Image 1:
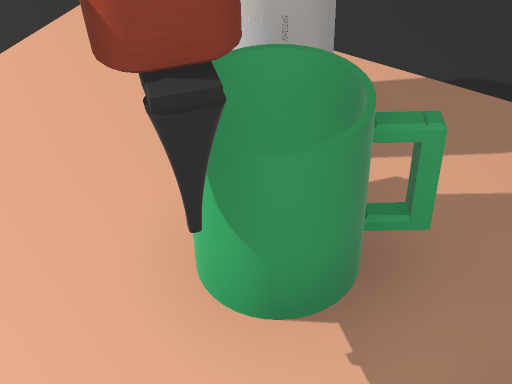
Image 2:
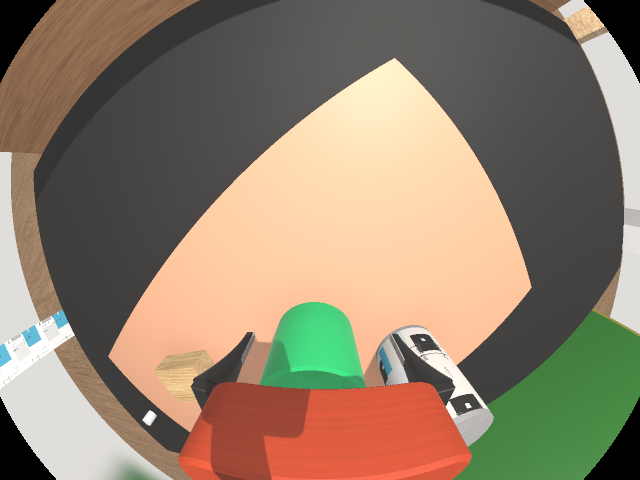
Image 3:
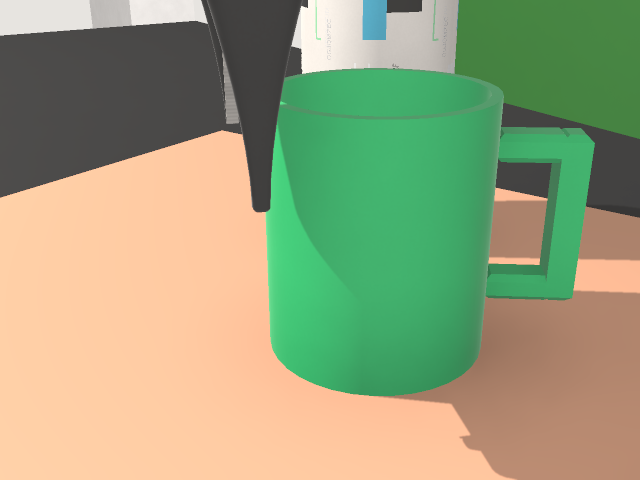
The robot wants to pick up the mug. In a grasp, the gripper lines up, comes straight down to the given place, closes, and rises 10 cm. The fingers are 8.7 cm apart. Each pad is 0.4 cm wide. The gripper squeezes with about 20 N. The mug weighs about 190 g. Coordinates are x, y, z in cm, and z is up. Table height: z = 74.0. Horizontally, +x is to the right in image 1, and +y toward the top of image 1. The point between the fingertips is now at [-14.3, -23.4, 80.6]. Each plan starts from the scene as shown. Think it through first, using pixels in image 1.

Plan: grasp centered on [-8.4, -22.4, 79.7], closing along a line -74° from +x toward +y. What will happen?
Open fingertips: [284, 89] and [357, 217]
Their height above the table: 5.7 cm
Way in: clear.
The fingers overlap it by 2.9 cm from their tips.
Width at the pads: 6.5 cm
Once gripped, the pads press on it about 20° from head-on.
Weight: about 190 g
Center of mass: [292, 192], 1.1 cm horizontally from the middle of where it's gripped
The pads can hold that.
Answer: It's held firmly, and lifts cleanly.

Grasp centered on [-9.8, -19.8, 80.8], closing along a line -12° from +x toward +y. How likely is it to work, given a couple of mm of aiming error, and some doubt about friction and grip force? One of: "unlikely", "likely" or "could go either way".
Open fingertips: [182, 78] and [387, 99]
Their height above the table: 6.8 cm
Way in: clear.
The fingers overlap it by 1.8 cm from their tips.
They meet a corner or a slope.
That's too steep for friction to hold.
Answer: unlikely
